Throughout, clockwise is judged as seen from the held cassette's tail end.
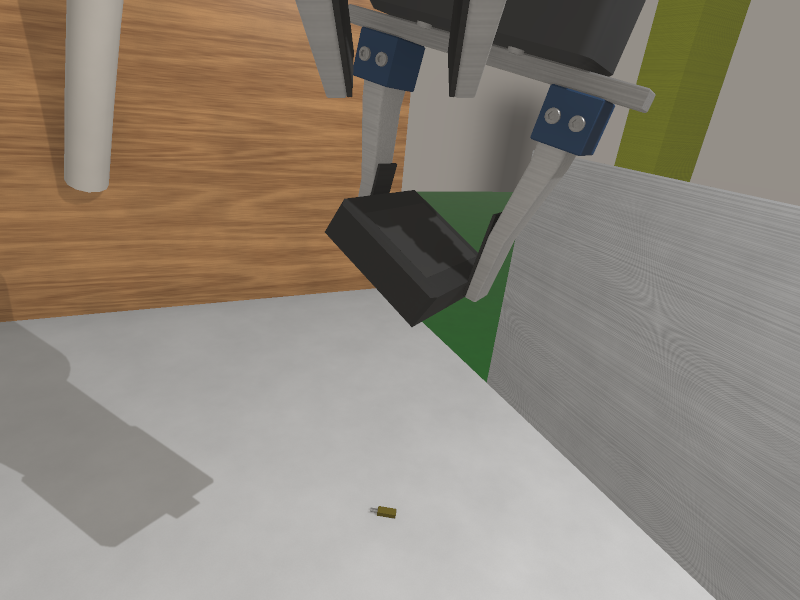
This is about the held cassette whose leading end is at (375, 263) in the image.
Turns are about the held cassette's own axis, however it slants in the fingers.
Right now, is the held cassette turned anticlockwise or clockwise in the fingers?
anticlockwise

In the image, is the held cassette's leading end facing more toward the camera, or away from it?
toward

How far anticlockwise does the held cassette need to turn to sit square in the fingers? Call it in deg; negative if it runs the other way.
-19.7
